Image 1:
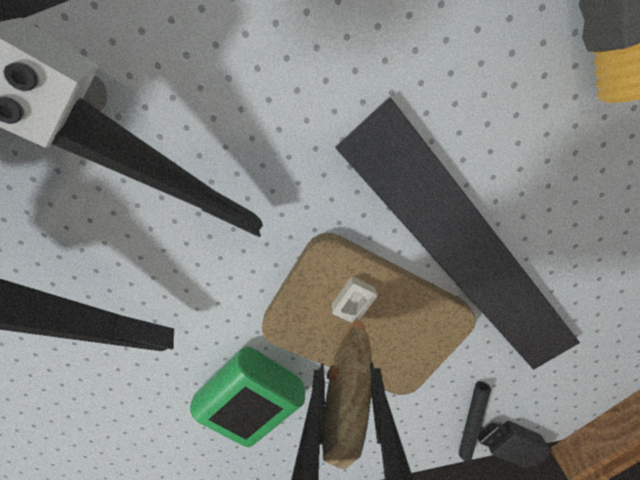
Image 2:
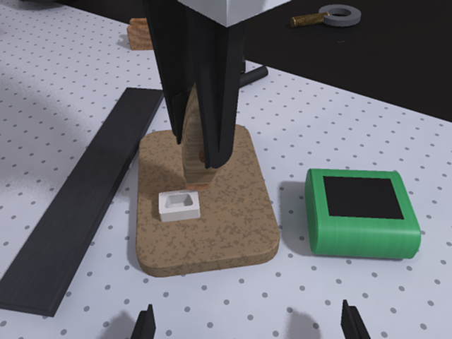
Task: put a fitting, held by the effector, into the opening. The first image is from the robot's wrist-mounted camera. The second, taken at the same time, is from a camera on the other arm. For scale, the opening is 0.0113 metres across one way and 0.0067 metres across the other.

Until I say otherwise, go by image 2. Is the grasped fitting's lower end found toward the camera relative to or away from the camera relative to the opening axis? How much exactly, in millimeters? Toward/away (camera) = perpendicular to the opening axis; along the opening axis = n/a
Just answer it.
4.7 mm away
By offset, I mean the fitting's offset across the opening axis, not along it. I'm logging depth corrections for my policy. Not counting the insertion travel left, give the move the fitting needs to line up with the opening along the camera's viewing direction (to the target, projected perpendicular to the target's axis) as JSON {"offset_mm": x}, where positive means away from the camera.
{"offset_mm": -4.7}
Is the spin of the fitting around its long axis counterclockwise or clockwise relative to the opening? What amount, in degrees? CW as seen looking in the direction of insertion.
2° counterclockwise
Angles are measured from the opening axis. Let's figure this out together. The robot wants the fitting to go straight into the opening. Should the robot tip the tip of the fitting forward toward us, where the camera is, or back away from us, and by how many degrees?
Forward toward us, 7 degrees.
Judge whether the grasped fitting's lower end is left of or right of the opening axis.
right
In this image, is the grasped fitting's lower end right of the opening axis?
yes
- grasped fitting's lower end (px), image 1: (355, 328)
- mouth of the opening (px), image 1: (354, 304)
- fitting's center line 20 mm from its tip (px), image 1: (350, 370)
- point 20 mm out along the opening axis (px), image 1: (361, 340)
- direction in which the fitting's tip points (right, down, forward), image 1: [0.15, -0.49, 0.86]
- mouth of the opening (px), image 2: (178, 200)
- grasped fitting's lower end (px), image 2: (196, 184)
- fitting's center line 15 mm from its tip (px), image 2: (200, 160)
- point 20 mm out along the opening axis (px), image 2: (173, 164)
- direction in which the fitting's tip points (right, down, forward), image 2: [-0.15, 0.65, 0.74]
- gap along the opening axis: 3.0 mm
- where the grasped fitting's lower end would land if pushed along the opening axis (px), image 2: (197, 189)
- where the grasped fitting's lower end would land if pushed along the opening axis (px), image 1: (354, 323)
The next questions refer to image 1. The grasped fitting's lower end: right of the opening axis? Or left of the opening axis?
left
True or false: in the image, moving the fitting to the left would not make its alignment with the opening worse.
False
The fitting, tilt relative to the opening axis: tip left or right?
right
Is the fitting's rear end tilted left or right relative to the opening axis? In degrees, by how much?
11° left
